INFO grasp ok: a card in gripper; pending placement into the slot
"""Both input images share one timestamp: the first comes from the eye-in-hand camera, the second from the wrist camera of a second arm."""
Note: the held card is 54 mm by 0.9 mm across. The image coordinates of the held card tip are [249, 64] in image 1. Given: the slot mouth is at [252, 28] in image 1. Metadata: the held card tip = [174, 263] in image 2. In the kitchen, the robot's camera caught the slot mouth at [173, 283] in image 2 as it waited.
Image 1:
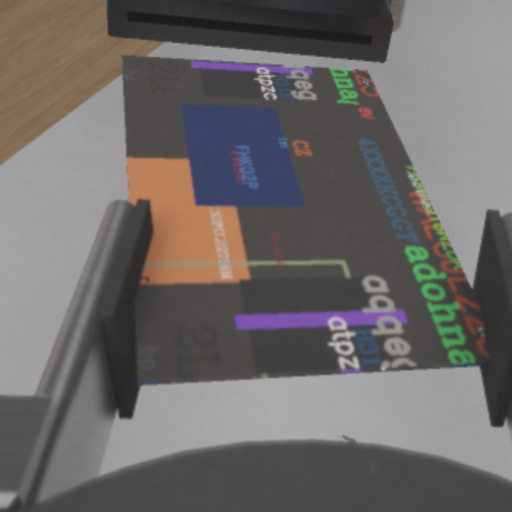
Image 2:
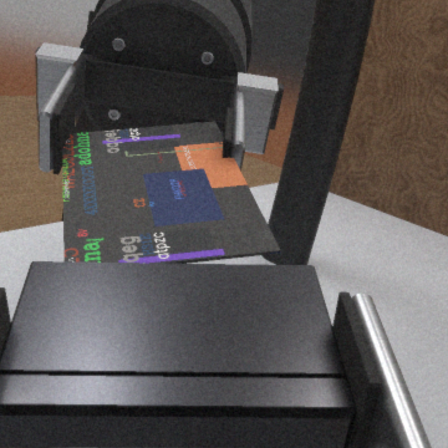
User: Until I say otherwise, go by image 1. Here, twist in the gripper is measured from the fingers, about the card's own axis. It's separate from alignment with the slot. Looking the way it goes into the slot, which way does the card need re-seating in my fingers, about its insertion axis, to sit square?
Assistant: Counterclockwise
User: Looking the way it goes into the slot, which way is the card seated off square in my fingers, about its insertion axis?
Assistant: Clockwise
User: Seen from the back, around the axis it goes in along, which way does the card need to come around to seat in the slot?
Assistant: Counterclockwise
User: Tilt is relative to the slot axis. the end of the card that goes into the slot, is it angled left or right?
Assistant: left
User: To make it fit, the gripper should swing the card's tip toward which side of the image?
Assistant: Right
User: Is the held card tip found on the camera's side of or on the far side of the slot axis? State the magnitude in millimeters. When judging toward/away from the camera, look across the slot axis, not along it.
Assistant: 2.5 mm to the far side
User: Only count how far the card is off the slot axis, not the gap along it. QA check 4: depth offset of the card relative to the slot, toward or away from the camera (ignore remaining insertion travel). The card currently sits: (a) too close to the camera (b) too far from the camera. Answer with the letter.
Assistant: b
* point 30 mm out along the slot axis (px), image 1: [251, 98]
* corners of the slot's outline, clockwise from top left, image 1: [127, 11], [372, 35], [370, 45], [127, 20]
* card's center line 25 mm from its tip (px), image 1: [267, 128]
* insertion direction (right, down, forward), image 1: [-0.08, -0.64, 0.76]
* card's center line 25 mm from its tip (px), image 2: [161, 214]
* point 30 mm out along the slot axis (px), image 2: [174, 218]
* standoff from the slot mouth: 11.9 mm
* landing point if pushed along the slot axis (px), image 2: [174, 292]
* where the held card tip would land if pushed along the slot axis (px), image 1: [250, 38]
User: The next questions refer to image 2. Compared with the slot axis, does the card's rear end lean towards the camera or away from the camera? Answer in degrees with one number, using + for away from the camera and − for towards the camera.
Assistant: -0.1
